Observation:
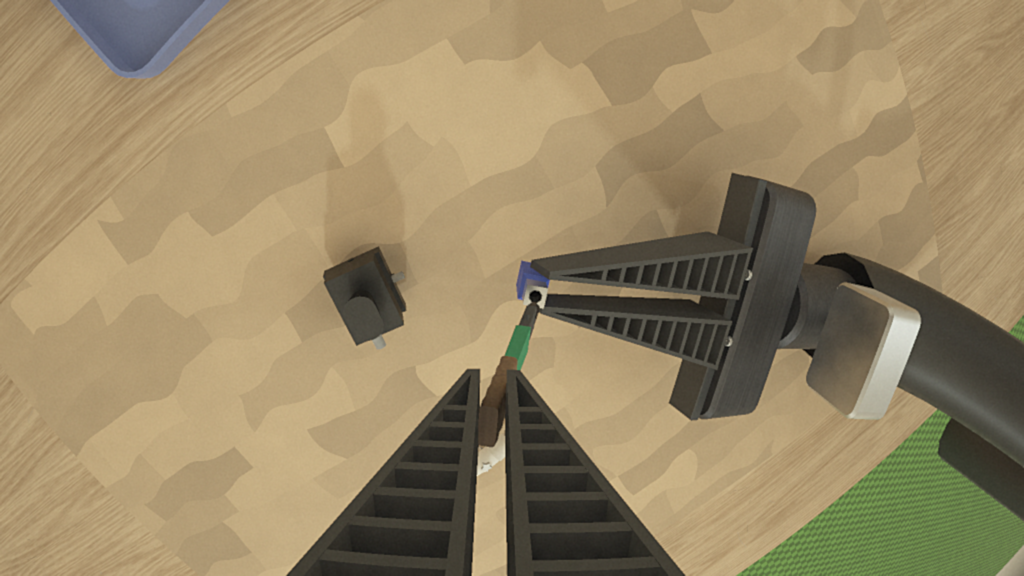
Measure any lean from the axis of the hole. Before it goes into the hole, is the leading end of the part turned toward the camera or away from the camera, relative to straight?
toward

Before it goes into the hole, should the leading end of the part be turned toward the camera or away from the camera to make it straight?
away

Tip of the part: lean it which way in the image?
Left

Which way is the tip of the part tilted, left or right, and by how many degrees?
Right, 11 degrees

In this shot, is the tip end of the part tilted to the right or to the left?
It's tilted to the right.

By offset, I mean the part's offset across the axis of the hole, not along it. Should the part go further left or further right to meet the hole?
right

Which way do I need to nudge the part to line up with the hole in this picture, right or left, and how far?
Right, 1 mm

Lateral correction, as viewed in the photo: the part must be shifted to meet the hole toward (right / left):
Right
